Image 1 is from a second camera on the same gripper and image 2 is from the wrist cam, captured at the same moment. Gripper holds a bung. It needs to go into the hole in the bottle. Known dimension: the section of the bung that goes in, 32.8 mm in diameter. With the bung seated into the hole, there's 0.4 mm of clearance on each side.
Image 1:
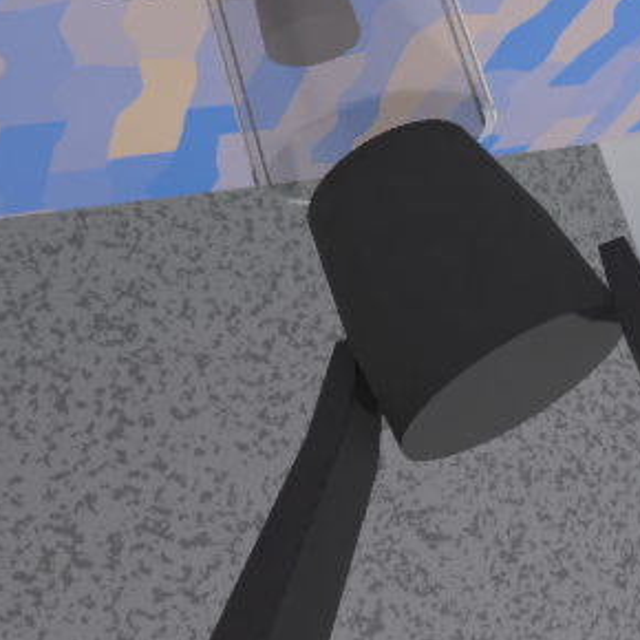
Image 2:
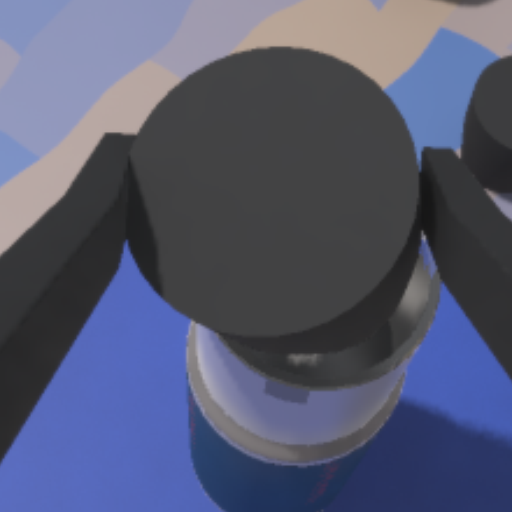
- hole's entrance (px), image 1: (378, 152)
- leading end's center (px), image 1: (391, 184)
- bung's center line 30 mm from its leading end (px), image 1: (494, 349)
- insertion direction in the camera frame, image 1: [-0.31, -0.92, 0.26]
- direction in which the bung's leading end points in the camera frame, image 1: [-0.51, -0.76, 0.39]
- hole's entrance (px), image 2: (319, 268)
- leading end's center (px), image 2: (318, 261)
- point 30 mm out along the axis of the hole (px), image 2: (343, 183)
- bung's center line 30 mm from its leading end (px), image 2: (277, 200)
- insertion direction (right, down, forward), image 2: [-0.08, 0.45, 0.89]
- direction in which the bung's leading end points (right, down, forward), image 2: [0.18, 0.33, 0.93]
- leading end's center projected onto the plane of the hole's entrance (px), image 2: (314, 276)
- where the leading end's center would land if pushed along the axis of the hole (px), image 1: (380, 147)

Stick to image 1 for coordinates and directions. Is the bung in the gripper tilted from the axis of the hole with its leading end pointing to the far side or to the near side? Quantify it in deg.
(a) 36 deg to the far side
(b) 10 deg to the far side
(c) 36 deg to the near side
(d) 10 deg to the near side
b

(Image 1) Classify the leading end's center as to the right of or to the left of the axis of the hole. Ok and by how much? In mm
right, 0.5 mm

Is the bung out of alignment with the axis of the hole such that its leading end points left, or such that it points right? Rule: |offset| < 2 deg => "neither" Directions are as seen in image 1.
left

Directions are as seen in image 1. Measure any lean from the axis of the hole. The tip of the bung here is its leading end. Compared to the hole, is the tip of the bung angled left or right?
Left.

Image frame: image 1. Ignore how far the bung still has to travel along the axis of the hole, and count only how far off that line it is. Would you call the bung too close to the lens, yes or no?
Yes

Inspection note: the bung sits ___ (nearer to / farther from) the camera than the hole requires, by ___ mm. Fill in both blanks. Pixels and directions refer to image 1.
Nearer to, 1.5 mm
